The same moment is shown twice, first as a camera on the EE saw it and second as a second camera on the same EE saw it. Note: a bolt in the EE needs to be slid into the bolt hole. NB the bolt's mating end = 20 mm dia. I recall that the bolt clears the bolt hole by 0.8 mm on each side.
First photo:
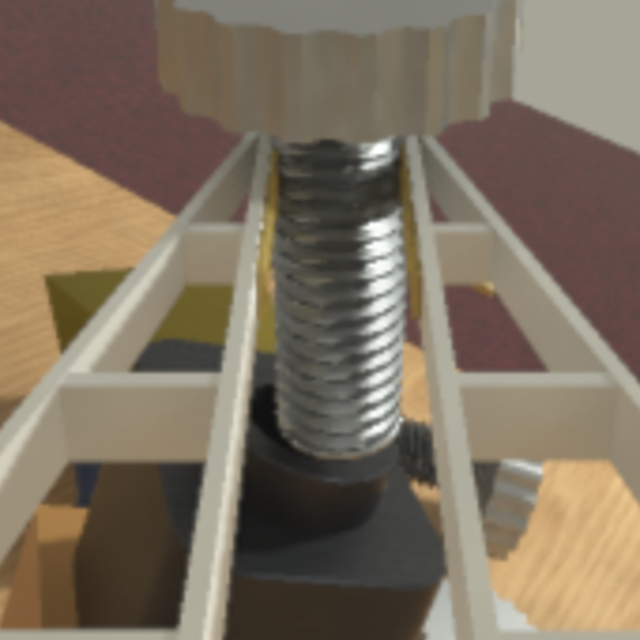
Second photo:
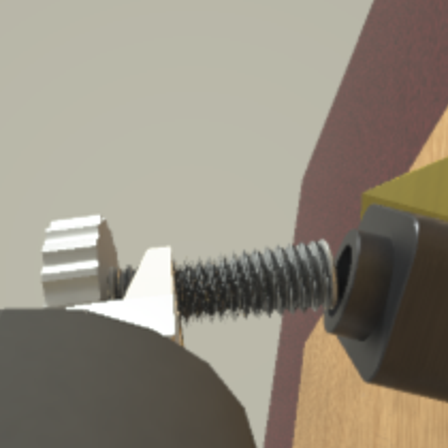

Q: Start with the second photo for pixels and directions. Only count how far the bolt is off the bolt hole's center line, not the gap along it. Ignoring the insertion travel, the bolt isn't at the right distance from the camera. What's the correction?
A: Move it farther from the camera.

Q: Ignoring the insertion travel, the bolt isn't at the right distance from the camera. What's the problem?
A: It's too close to the camera.

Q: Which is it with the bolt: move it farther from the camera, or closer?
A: Move it farther from the camera, 6 mm.

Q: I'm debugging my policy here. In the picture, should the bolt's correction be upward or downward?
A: Downward

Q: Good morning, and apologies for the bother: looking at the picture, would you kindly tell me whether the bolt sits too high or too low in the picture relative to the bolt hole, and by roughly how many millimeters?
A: Too high, by 1 mm

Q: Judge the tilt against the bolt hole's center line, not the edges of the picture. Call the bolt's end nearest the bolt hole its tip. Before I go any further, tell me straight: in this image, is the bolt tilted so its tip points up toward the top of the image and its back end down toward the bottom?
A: Yes
